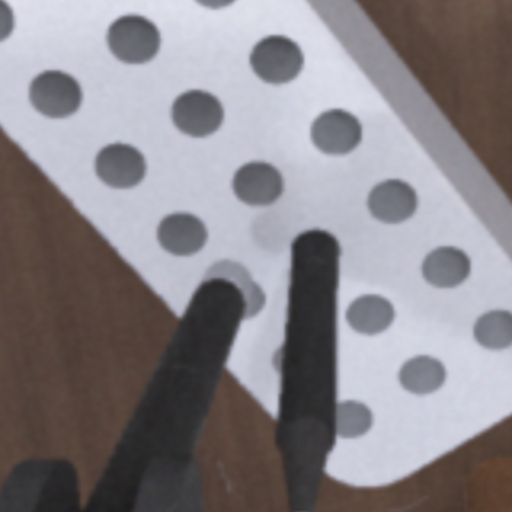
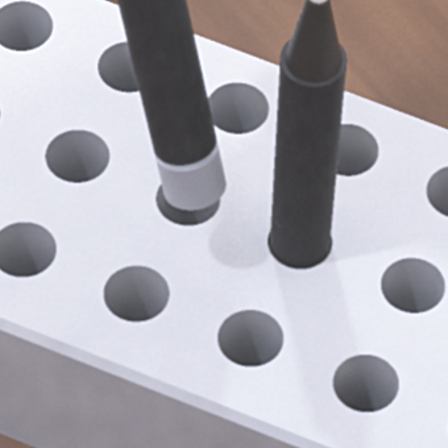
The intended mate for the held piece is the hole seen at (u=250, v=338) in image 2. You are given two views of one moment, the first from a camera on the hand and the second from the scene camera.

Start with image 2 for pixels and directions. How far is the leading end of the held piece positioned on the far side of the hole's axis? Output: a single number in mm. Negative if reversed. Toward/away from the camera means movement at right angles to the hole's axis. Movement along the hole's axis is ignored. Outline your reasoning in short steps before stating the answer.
Image 2: leading end at [196, 192], hole at [250, 338]
Image 1: leading end at [227, 283], hole at [240, 299]
Let g be the gap along the axis, d the offset away from image 2's camera, and s the offset to the right in image 2
s ≈ -7.9 mm
In image 2 it looks 19.1 mm out along the axis: 0.5 g + 0.87 d + 0.02 s = 19.1
In image 1 it looks -2.2 mm out along the axis: 0.61 g - 0.74 d + 0.3 s = -2.2
Solving: g = 16.0 mm, d = 12.9 mm
Final answer: 12.9
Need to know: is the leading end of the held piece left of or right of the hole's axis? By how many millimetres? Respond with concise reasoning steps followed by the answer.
Leading end at [196, 192], hole at [250, 338]
Gap along the axis ≈ 15.9 mm
Pushed straight in, it lands at [195, 255]
Its miss has a component of 57.5 px left
Scale that way ≈ 7.3 px/mm
Offset = 57.5 / 7.3 = 7.9 mm
Final answer: left, 7.9 mm
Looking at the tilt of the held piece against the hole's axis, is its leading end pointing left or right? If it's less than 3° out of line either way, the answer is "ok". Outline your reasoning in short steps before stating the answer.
Leading end at [196, 192]
30 mm back along its center line: [157, 24]
If it were straight, that would be at [198, 61]
The difference has a component of 42.3 px left
At about 8.04 px/mm, that's 42.3 / 8.04 = 5.3 mm
Its rear end leans asin(5.3 / 30) = 10° that way, so its leading end points right
Final answer: right
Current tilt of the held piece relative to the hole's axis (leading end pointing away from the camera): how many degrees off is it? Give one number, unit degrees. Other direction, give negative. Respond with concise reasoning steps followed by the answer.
If it were straight, the held piece would be seen about 33° from end-on
It's seen about 46° from end-on
Its rear end leans 46 - 33 = 13° away from the camera, so its leading end points toward the camera
Final answer: -13
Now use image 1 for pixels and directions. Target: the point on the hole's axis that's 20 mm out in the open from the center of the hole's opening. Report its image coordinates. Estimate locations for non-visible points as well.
[227, 377]
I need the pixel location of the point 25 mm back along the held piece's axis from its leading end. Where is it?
[198, 351]
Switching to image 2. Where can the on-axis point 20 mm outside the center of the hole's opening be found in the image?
[254, 261]
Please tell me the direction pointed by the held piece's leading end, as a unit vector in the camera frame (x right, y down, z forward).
[0.09, 0.68, 0.73]
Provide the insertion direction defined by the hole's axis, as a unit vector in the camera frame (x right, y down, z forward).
[-0.09, 0.52, 0.85]
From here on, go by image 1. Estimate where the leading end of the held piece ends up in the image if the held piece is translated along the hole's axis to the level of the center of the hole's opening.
[238, 226]
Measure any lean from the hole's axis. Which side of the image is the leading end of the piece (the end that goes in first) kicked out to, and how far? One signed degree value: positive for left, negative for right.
-5°
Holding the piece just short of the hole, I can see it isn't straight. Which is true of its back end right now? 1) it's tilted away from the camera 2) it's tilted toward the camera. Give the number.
2
